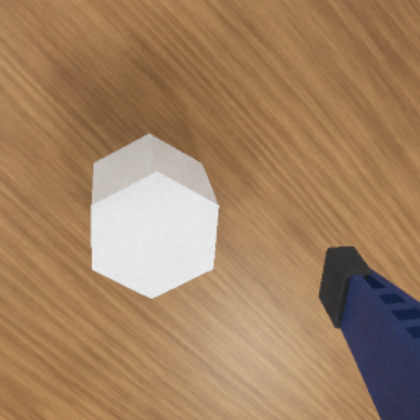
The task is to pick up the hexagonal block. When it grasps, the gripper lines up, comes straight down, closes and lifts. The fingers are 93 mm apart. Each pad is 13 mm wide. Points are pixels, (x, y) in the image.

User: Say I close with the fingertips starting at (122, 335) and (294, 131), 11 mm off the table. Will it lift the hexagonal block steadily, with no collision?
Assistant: No.
